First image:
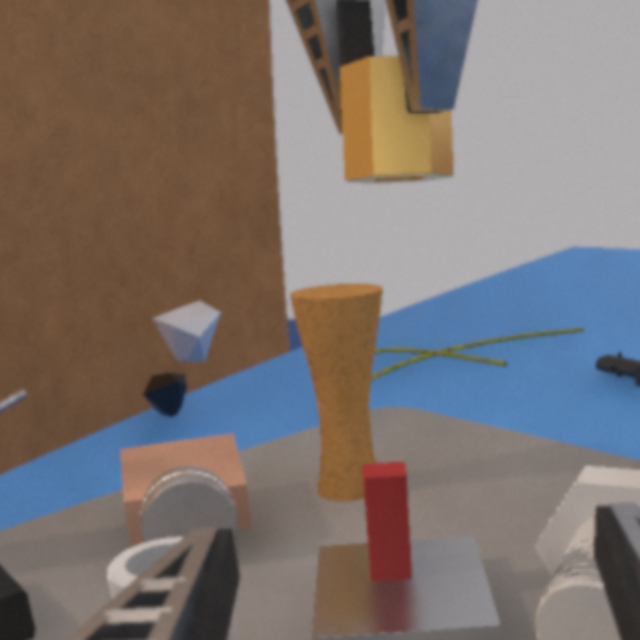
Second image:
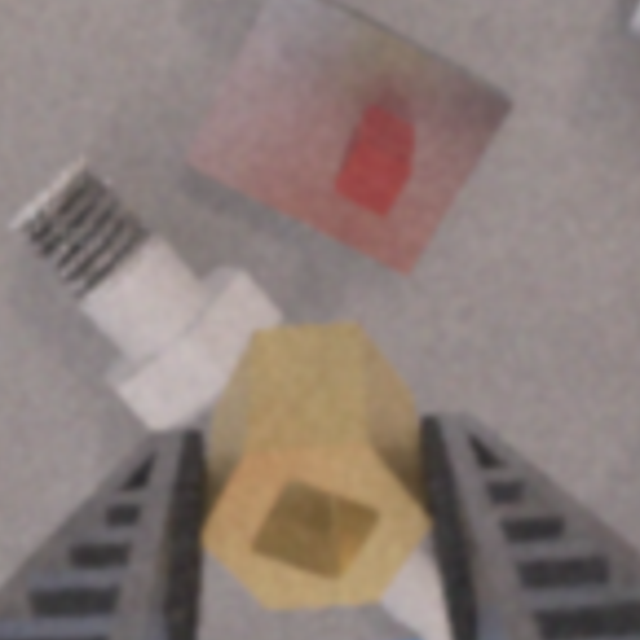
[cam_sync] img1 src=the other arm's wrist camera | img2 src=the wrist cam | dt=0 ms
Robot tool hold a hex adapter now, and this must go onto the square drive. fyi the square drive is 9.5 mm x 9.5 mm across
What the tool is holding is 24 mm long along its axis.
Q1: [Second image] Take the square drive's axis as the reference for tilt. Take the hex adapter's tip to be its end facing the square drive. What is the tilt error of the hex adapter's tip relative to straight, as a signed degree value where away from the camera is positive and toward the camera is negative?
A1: -2°
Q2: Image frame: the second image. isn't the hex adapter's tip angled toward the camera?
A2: yes
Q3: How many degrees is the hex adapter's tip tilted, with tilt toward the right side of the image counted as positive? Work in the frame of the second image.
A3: -6°
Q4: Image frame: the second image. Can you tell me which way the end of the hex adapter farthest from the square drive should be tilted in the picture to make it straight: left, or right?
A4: Left
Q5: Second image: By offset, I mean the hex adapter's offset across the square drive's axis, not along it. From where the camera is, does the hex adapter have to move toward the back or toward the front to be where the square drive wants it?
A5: front
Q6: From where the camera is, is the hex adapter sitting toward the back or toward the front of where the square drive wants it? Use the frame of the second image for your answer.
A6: back
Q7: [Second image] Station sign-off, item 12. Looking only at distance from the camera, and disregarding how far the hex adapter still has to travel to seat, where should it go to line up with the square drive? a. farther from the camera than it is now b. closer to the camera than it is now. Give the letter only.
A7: b
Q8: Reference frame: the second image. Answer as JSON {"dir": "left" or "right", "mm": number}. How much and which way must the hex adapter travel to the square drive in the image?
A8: {"dir": "right", "mm": 2.2}
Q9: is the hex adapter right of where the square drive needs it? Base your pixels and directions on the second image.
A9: no
